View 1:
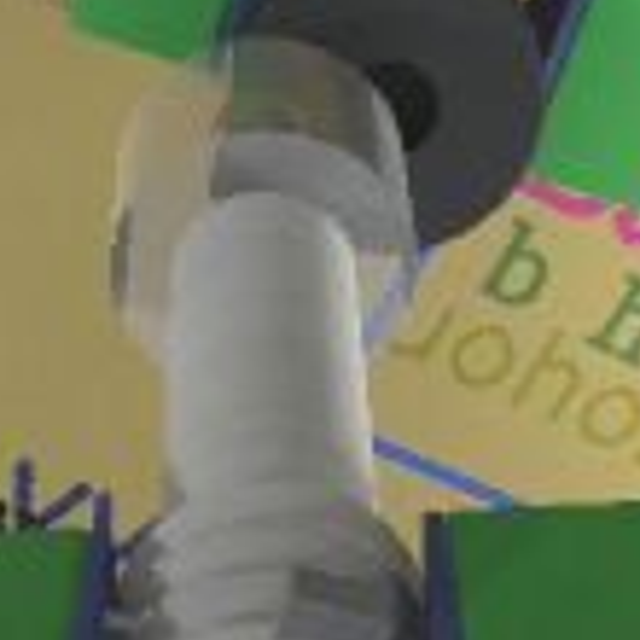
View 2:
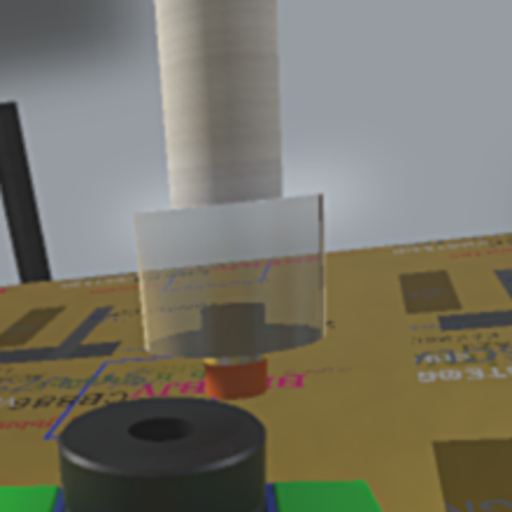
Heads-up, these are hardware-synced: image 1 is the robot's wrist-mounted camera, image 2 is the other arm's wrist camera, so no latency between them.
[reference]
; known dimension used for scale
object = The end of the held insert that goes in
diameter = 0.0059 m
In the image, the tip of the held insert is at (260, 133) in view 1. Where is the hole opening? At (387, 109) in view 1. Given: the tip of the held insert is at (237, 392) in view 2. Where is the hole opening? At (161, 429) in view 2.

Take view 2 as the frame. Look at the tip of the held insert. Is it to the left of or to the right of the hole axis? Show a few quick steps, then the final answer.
Tip at (237, 392), hole at (161, 429)
Gap along the axis ≈ 2.4 mm
Pushed straight in, it lands at (237, 415)
Its miss has a component of 76.0 px to the right
Scale that way ≈ 10.47 px/mm
Offset = 76.0 / 10.47 = 7.3 mm
Final answer: right
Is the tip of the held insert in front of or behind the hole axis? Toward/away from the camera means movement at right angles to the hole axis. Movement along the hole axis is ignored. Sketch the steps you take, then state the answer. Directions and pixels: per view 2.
View 2: tip at (237, 392), hole at (161, 429)
View 1: tip at (260, 133), hole at (387, 109)
Let g be the gap along the axis, d the offset away from view 2's camera, and s the offset to the right in view 2
s ≈ 7.3 mm
In view 2 it looks 3.2 mm out along the axis: 0.93 g + 0.36 d - 0.02 s = 3.2
In view 1 it looks 0.3 mm out along the axis: 0.33 g + 0.84 d - 0.43 s = 0.3
Solving: g = 2.4 mm, d = 3.2 mm
Final answer: behind
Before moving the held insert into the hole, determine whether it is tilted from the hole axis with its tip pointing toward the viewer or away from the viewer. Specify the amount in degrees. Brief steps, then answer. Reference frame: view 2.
If it were straight, the held insert would be seen about 71° from end-on
It's seen about 76° from end-on
Its rear end leans 76 - 71 = 5° away from the viewer, so its tip points toward the viewer
Final answer: toward, 5°
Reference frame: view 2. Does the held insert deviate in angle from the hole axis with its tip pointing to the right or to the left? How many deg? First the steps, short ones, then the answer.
Tip at (237, 392)
30 mm back along its center line: (217, 38)
If it were straight, that would be at (238, 32)
The difference has a component of 19.7 px to the left
At about 12.41 px/mm, that's 19.7 / 12.41 = 1.6 mm
Its rear end leans asin(1.6 / 30) = 3° that way, so its tip points to the right
Final answer: right, 3°
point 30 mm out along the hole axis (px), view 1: (414, 317)
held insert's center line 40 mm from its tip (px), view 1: (269, 528)
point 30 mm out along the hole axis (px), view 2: (146, 69)
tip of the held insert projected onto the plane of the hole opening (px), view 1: (260, 119)
